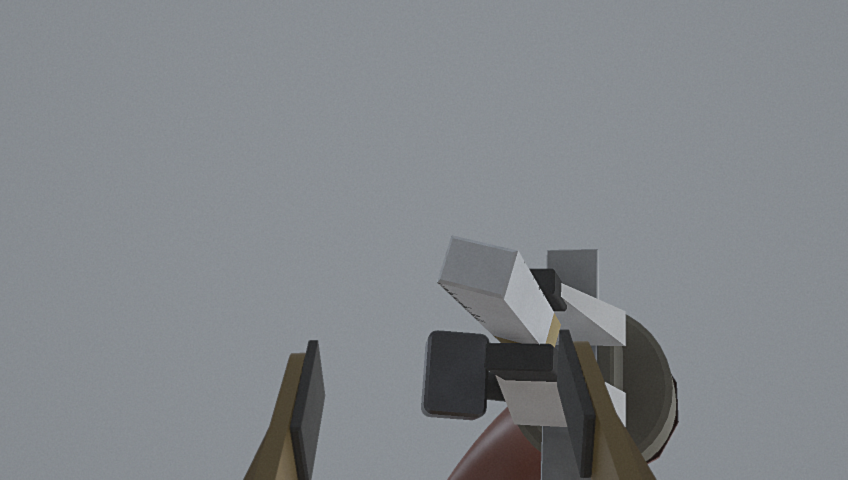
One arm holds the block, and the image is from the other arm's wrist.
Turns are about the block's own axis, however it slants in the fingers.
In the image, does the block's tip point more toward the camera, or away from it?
toward
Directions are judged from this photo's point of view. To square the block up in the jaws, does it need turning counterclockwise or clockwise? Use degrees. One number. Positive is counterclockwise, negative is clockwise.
14
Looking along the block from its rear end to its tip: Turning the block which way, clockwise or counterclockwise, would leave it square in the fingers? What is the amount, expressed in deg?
clockwise, 14°
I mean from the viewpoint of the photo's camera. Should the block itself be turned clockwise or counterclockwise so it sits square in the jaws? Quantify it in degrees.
counterclockwise, 14°
